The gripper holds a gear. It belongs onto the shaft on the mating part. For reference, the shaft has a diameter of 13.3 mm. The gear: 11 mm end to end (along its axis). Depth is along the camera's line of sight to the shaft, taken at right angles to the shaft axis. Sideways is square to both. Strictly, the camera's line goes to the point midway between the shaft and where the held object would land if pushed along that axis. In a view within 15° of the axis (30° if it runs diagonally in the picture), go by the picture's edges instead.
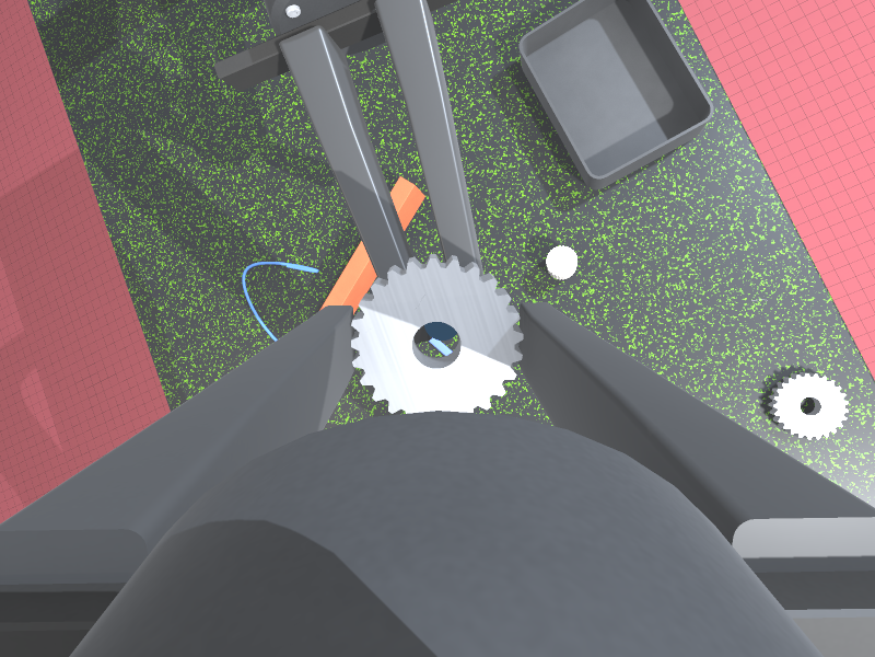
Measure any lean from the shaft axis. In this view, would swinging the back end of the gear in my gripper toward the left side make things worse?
No
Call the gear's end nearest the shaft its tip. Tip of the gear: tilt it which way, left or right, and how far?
5.9° to the right
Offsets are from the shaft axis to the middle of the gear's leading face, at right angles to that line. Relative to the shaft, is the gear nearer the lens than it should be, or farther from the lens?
Farther
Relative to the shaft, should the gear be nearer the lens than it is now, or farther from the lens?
Nearer
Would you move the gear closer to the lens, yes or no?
Yes
